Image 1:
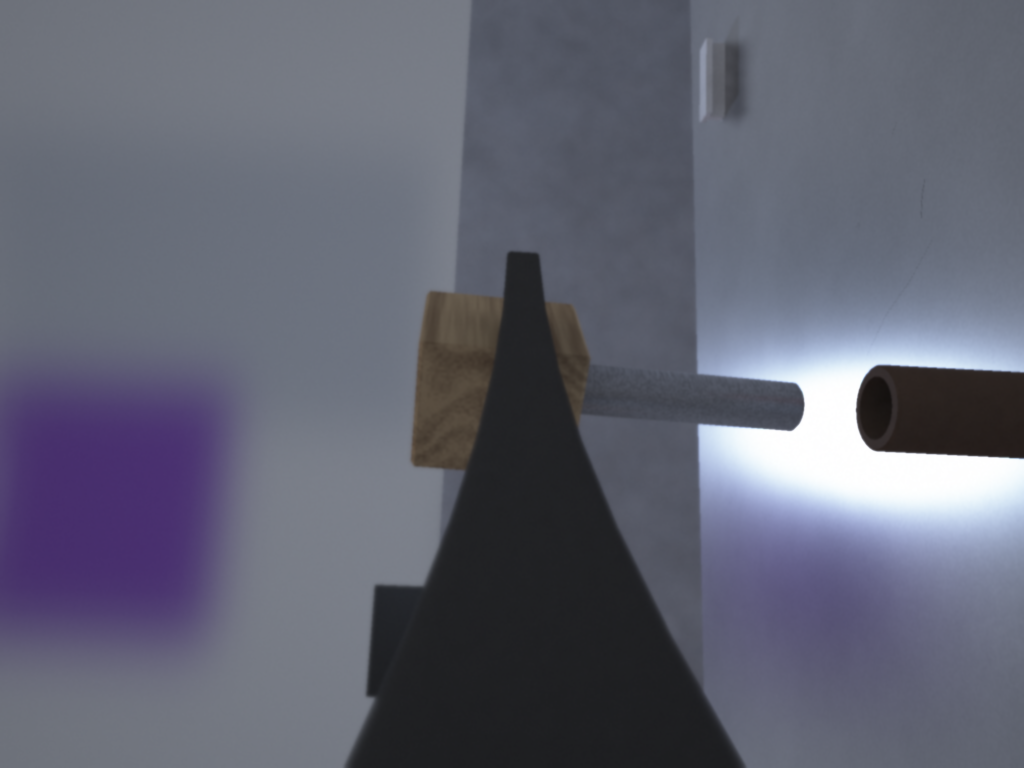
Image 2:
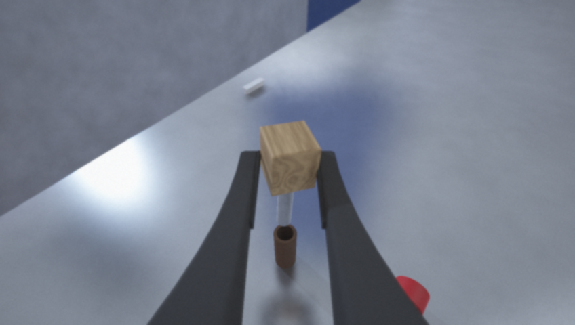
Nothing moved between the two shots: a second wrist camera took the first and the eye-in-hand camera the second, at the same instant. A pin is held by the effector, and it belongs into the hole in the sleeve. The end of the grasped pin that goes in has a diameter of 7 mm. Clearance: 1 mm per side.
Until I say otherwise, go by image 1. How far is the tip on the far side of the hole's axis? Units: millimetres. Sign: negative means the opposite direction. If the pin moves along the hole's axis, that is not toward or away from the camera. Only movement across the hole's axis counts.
0.4
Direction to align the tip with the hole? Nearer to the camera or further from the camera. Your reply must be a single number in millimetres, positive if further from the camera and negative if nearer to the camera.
-0.4
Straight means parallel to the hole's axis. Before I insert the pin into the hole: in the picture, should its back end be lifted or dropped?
Dropped
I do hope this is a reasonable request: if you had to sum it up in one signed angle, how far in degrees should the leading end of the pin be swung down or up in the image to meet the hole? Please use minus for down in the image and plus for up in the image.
+2°
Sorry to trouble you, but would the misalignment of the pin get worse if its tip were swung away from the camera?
Yes
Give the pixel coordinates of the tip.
(795, 407)
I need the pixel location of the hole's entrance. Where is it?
(875, 408)
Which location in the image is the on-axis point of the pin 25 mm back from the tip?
(620, 392)
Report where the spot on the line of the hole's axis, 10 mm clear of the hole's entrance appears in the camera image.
(805, 404)
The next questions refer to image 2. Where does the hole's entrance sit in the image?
(285, 232)
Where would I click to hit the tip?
(283, 220)
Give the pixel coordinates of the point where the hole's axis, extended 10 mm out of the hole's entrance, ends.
(285, 221)
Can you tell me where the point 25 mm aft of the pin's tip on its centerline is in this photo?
(286, 187)
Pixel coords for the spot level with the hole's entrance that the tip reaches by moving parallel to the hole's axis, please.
(283, 233)
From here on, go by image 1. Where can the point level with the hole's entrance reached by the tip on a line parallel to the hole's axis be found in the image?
(873, 411)
